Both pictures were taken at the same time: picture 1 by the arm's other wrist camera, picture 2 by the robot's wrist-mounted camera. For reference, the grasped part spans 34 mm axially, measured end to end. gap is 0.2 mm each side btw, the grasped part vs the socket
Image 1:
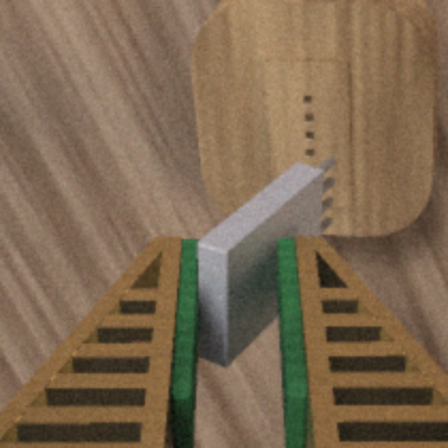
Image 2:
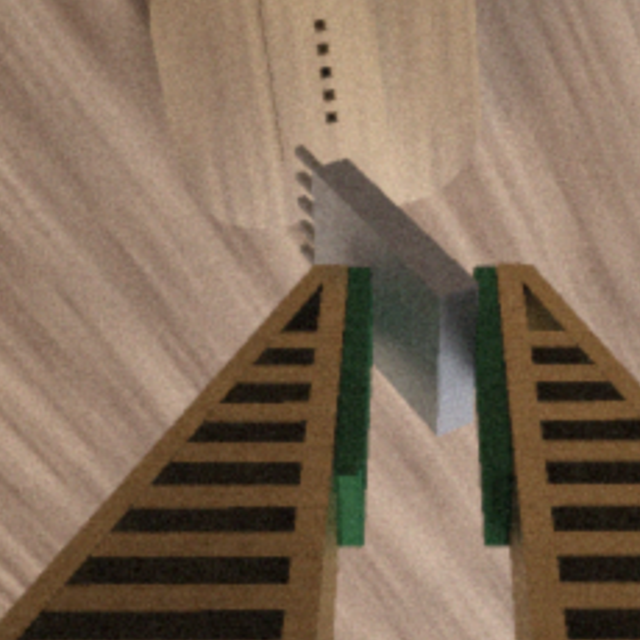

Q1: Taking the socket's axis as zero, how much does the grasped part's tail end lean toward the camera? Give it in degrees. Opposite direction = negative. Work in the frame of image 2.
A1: -6

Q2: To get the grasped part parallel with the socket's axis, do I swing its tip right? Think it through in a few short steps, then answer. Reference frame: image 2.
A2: Tip at [301, 199]
30 mm back along its center line: [437, 341]
If it were straight, that would be at [346, 357]
The difference has a component of 90.9 px right
At about 9.84 px/mm, that's 90.9 / 9.84 = 9.2 mm
Its tail end leans asin(9.2 / 30) = 18° that way, so its tip points left
So: yes

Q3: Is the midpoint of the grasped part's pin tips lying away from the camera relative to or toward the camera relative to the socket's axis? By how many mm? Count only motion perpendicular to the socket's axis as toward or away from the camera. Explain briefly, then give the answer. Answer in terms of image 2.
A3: Image 2: tip at [301, 199], socket at [326, 72]
Image 1: tip at [330, 200], socket at [309, 136]
Let g be the gap along the axis, d the offset away from image 2's camera, and s the offset to the right in image 2
s ≈ -7.9 mm
In image 2 it looks 13.1 mm out along the axis: 0.48 g + 0.88 d + 0.04 s = 13.1
In image 1 it looks 8.3 mm out along the axis: 0.48 g - 0.77 d + 0.42 s = 8.3
Solving: g = 26.0 mm, d = 1.1 mm
So: away, 1.1 mm
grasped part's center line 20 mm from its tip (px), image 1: [265, 258]
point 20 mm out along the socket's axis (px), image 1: [289, 191]
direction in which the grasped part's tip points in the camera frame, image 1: [0.53, -0.40, 0.75]
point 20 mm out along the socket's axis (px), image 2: [353, 146]
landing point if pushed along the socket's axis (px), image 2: [271, 97]
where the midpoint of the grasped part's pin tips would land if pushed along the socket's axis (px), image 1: [351, 126]
